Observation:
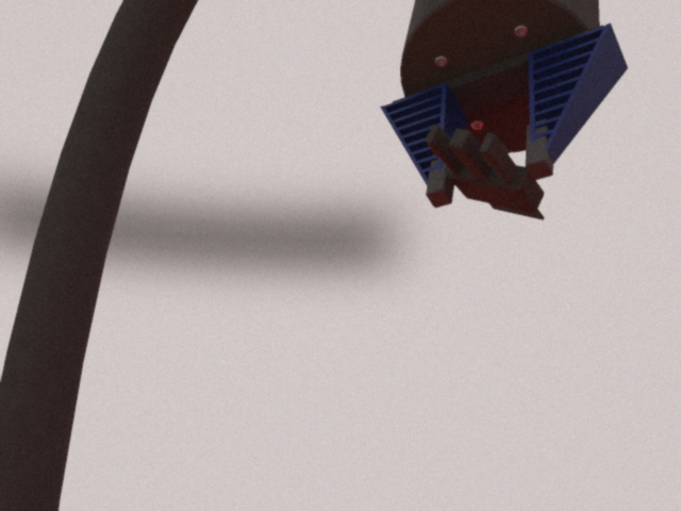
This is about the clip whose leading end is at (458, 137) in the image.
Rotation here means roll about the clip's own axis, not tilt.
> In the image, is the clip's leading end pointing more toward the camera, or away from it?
toward

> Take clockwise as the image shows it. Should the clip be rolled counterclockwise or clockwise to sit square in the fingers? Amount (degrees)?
counterclockwise, 28°
